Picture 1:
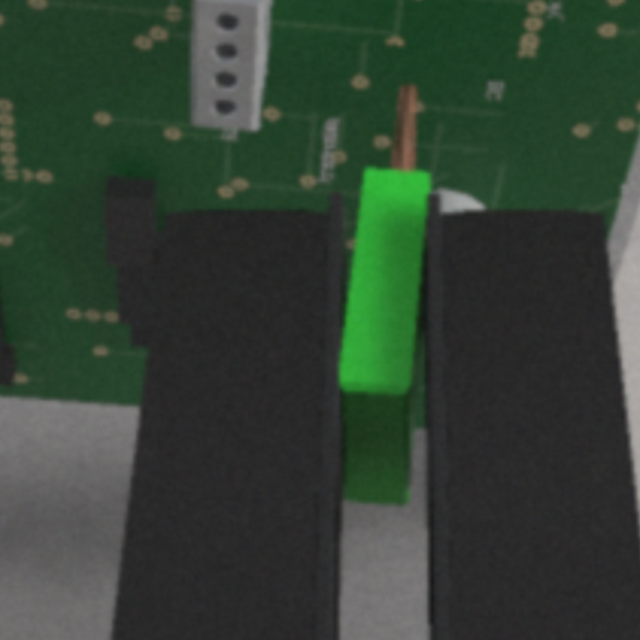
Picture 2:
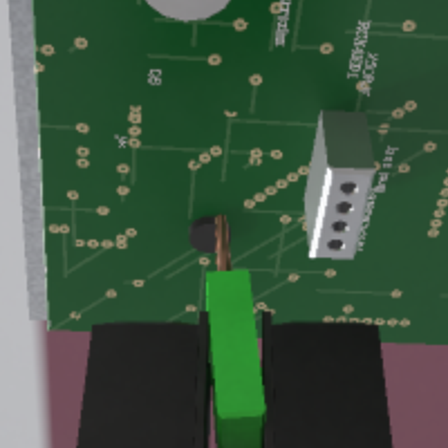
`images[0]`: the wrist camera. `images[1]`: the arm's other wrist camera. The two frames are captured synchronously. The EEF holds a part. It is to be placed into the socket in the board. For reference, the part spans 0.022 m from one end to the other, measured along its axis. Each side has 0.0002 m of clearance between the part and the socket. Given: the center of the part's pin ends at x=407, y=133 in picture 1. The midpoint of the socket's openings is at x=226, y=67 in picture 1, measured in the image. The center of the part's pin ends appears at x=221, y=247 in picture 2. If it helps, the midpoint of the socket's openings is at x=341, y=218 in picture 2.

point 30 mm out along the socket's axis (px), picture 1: x=164, y=500
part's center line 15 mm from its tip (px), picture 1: x=386, y=337
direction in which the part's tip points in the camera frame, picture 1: [0.08, -0.69, 0.72]
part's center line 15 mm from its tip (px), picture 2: x=234, y=382
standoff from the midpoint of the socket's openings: 4.4 mm
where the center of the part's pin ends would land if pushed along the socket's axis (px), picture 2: x=220, y=213
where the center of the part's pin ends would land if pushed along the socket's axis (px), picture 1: x=409, y=81
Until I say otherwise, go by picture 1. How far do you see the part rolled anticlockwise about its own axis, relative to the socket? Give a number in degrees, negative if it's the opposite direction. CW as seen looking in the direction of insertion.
5.4
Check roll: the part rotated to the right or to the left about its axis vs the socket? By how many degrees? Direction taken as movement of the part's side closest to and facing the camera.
left, 5.4 degrees
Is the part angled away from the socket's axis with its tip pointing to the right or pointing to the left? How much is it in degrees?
right, 3.2 degrees
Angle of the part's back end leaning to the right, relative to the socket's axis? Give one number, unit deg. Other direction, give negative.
-3.2
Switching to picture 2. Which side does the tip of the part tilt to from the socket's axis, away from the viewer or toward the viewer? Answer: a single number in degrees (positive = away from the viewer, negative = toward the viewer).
-0.4
